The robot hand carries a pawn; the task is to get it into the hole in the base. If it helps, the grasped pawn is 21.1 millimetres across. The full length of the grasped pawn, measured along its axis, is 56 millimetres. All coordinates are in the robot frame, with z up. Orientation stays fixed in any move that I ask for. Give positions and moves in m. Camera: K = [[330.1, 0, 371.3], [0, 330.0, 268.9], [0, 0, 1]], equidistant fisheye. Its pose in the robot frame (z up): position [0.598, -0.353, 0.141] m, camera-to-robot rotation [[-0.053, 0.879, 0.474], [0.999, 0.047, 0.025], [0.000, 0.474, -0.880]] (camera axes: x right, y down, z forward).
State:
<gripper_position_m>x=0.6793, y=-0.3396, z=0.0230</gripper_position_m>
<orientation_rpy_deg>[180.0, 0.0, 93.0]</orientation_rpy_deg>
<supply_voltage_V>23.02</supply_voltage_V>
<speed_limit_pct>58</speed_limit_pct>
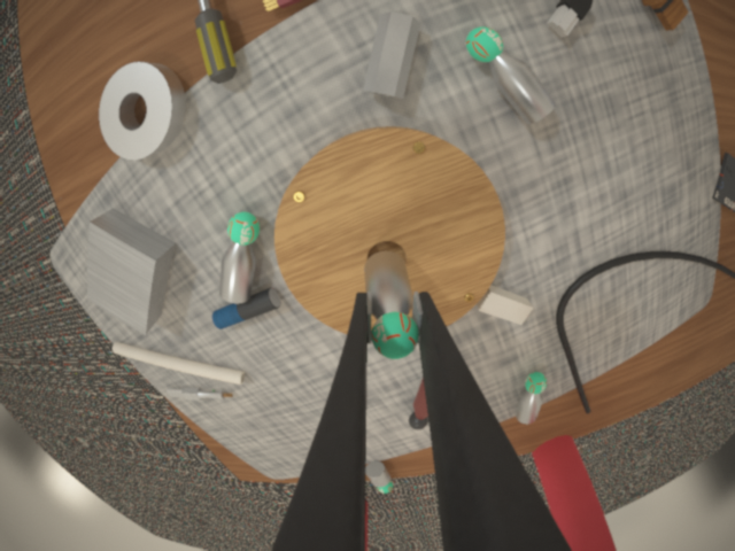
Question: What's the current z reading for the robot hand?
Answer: 0.0230 m

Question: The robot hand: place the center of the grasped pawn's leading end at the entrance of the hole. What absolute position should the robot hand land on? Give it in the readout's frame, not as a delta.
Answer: x=0.6806, y=-0.3381, z=0.0102
